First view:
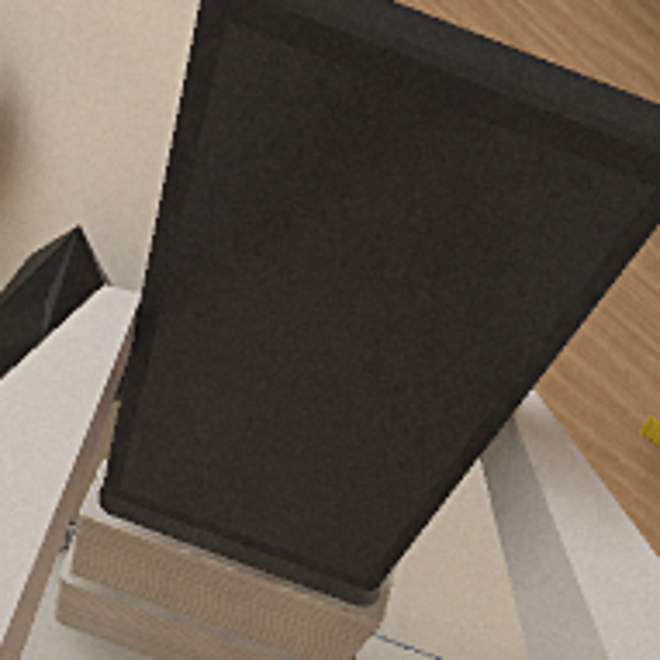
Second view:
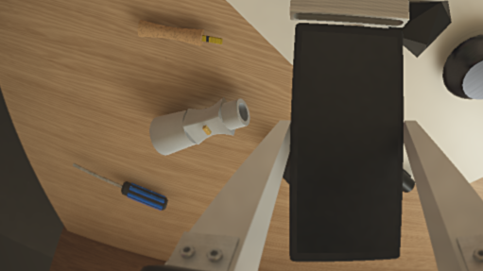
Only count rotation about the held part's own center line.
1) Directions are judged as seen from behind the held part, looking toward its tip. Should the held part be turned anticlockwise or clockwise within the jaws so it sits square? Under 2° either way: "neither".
Anticlockwise
